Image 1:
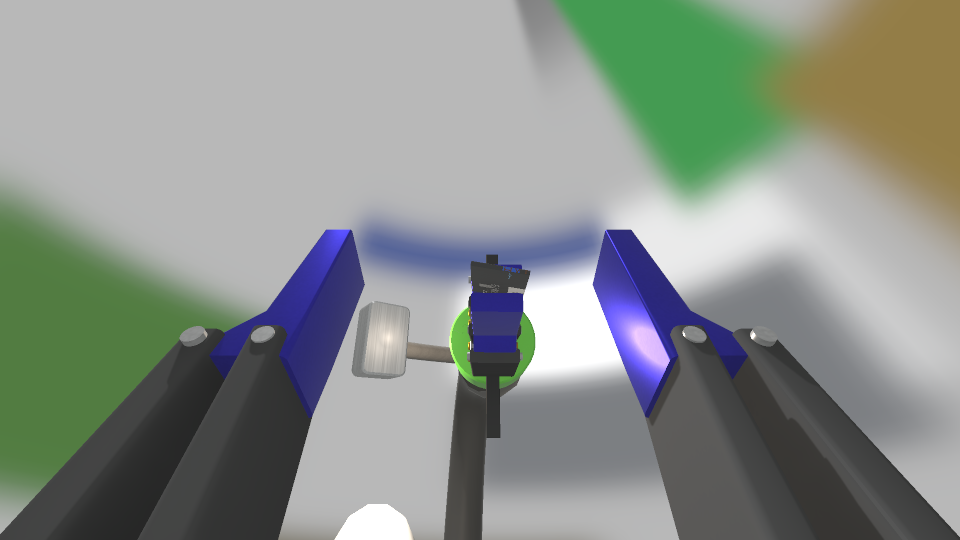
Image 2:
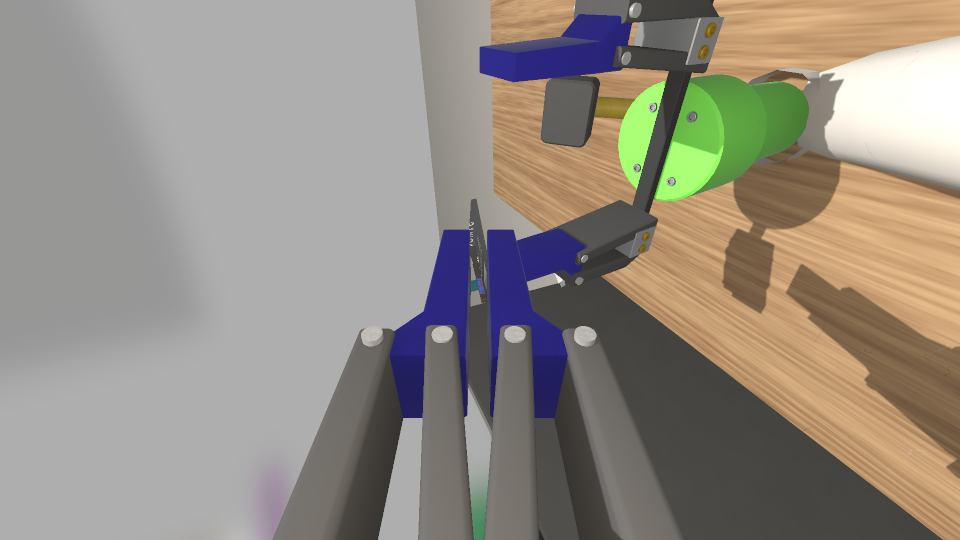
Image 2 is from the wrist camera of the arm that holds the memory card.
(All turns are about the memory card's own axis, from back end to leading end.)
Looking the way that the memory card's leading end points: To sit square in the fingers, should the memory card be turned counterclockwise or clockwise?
clockwise
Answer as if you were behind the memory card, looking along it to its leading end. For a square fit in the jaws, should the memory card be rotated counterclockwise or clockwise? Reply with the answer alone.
clockwise
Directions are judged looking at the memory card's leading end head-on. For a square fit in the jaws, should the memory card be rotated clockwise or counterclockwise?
counterclockwise
